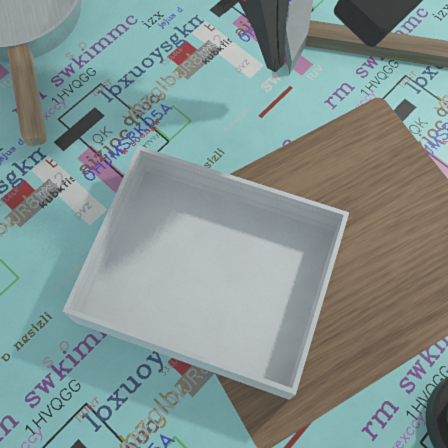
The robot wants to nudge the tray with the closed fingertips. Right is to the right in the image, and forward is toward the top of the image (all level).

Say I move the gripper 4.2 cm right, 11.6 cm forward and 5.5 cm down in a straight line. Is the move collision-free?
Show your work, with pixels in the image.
Path of the gripper's tip: [275, 66] to [305, 10]
Height above the table: 6.0 cm to 0.5 cm
After 8.5 cm, a finger hits the hammer at [292, 27].
Answer: No.
